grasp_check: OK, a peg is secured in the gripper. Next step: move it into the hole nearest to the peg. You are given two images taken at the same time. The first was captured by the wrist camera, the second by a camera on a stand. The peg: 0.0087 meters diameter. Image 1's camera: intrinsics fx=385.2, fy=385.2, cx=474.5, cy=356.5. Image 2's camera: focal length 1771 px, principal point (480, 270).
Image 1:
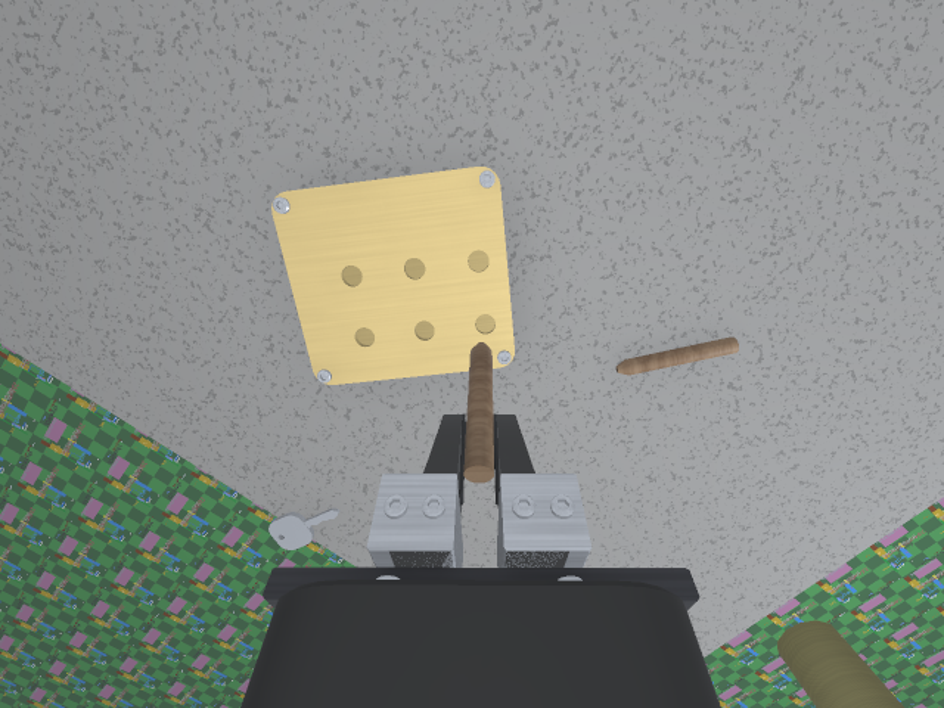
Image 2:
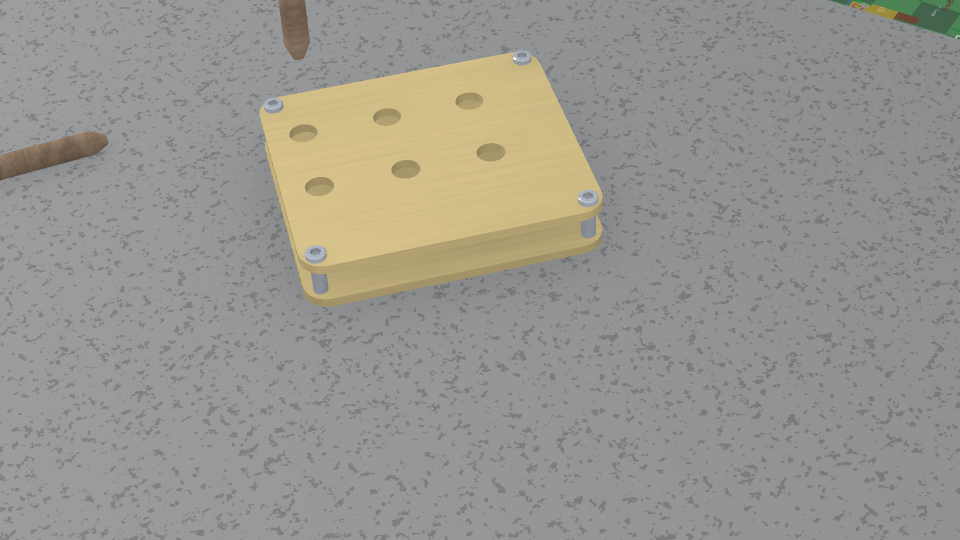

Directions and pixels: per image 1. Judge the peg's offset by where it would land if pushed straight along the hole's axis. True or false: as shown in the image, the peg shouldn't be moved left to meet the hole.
True

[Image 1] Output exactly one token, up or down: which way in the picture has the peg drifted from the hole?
down

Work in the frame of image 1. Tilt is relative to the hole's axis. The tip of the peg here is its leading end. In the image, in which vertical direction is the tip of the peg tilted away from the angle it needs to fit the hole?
Up

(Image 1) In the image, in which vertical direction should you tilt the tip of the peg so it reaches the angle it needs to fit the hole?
Down
